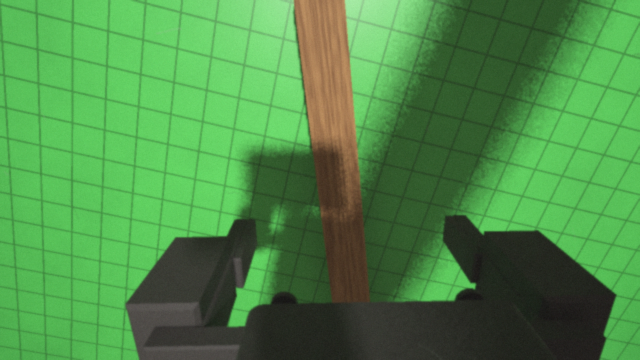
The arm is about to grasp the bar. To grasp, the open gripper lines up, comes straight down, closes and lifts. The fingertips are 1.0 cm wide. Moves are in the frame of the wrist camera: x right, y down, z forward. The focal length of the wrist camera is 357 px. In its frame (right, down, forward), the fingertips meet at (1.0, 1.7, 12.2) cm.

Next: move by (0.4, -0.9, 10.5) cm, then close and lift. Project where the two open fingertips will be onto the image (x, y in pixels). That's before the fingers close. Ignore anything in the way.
(292, 193) and (392, 191)

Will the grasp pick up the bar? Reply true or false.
true
